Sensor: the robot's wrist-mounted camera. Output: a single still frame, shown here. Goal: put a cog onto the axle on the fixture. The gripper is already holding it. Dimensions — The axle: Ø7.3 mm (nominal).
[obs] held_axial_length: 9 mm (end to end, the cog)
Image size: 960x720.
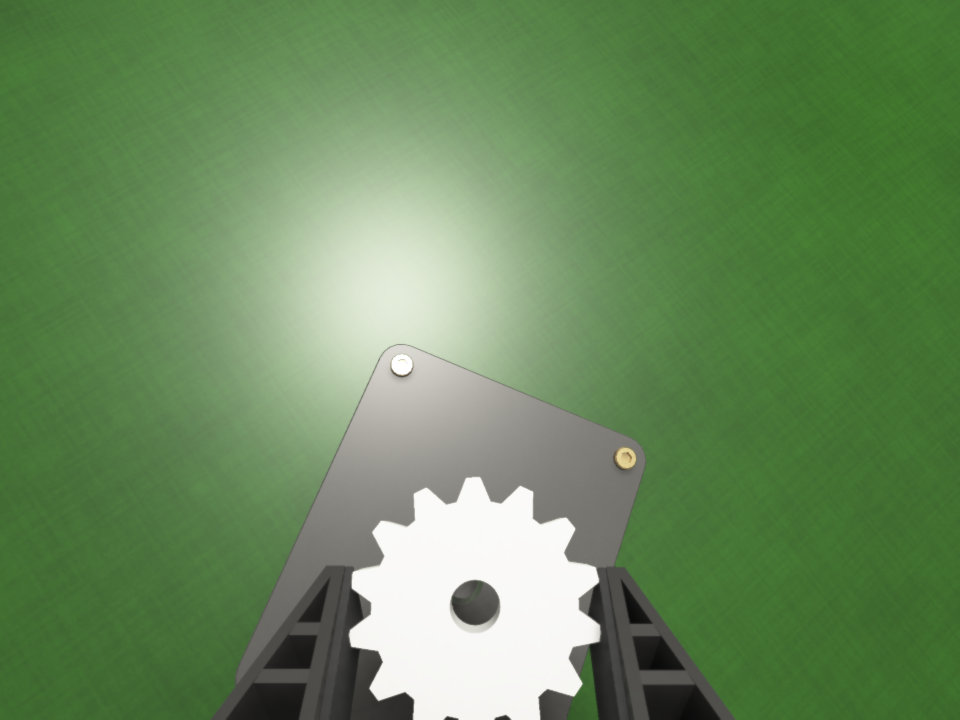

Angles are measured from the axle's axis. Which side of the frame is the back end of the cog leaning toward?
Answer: Left
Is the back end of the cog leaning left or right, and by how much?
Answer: Left, 7.6°
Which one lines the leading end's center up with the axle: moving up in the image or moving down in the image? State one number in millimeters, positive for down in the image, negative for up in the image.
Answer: -2.7
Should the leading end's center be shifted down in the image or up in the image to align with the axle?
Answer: Up
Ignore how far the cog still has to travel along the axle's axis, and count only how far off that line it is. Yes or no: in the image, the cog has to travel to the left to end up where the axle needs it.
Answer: Yes
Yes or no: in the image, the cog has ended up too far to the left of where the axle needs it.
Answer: No
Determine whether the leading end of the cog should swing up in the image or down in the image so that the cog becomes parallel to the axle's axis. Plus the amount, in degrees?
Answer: 2.1° down
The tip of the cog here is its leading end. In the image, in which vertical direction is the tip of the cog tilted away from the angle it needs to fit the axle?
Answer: Up
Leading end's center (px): (475, 600)
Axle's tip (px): (462, 581)
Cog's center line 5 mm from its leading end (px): (475, 603)
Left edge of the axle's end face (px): (446, 581)
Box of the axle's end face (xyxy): [446, 565, 477, 598]
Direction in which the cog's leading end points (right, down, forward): [-0.01, 0.23, 0.97]
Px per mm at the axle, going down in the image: 6.4
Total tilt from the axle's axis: 7.9°
